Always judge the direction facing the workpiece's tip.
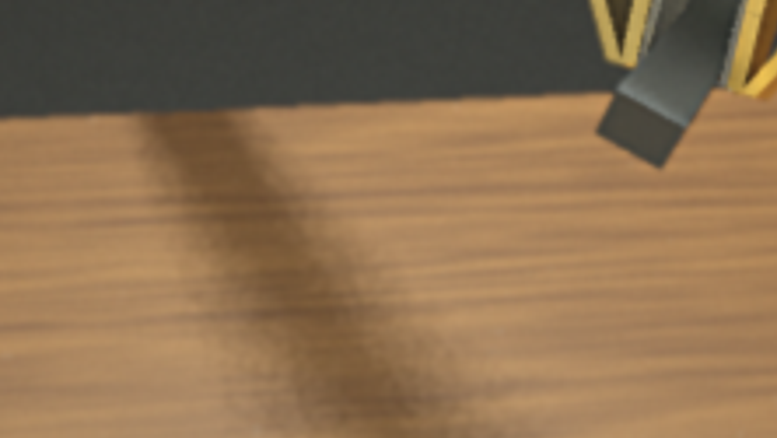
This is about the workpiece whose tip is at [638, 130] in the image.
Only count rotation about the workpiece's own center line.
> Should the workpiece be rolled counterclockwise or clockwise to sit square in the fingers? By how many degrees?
counterclockwise, 15.7°

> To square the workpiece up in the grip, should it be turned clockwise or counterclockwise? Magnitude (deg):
counterclockwise, 15.7°
